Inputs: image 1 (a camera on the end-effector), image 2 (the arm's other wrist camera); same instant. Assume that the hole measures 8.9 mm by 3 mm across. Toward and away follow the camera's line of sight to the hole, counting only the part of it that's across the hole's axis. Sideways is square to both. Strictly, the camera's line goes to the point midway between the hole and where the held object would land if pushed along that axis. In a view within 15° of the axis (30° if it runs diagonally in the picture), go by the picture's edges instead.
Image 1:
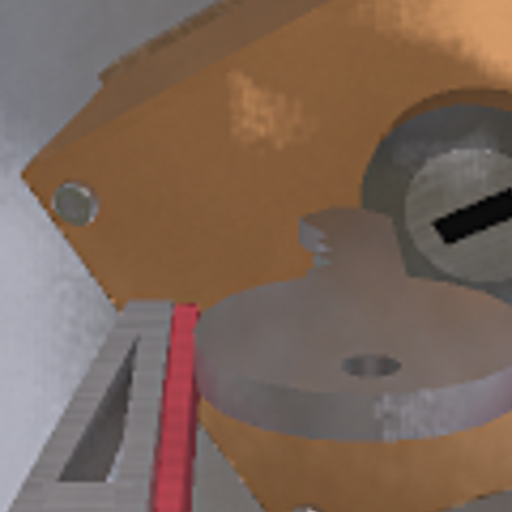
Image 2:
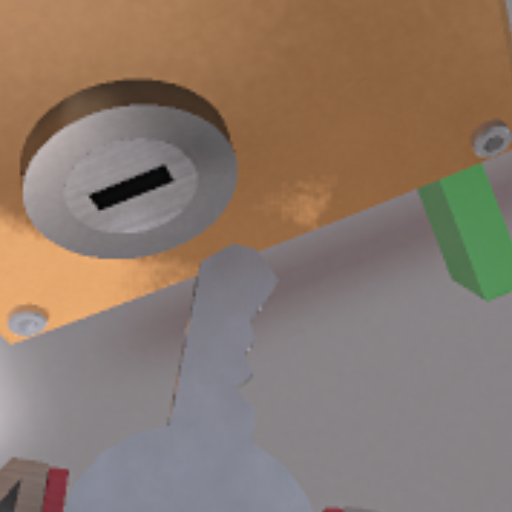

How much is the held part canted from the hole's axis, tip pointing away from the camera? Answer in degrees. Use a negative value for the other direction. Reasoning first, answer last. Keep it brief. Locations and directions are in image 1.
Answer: Tip at [343, 219]
30 mm back along its center line: [361, 335]
If it were straight, that would be at [240, 405]
The difference has a component of 98.2 px nearer to the camera
At about 10.65 px/mm, that's 98.2 / 10.65 = 9.2 mm
Its tail end leans asin(9.2 / 30) = 18° that way, so its tip points further from the camera
Answer: +18
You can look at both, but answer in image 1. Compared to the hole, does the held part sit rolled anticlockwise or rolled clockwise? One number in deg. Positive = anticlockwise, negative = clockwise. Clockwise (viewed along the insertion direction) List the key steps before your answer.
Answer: Across its tip, its midline runs from [329, 220] to [356, 219]
Matched to the hole, that would run from [331, 226] to [354, 213]
So it's rolled about 32° clockwise
Answer: -32
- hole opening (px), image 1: [478, 216]
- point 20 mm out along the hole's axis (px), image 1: [434, 327]
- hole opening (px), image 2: [131, 187]
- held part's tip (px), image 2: [241, 251]
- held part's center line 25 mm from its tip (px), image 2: [203, 472]
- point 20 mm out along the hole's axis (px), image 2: [160, 338]
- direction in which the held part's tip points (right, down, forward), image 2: [0.17, -0.77, 0.61]
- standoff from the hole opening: 7.3 mm
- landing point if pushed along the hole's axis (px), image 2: [228, 202]
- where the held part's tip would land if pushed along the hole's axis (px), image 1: [362, 184]
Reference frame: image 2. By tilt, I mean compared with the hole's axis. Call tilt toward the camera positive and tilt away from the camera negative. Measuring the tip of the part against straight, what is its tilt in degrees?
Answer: +6°
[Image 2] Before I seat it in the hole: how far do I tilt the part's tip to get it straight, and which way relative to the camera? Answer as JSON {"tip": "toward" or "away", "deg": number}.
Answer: {"tip": "away", "deg": 6}
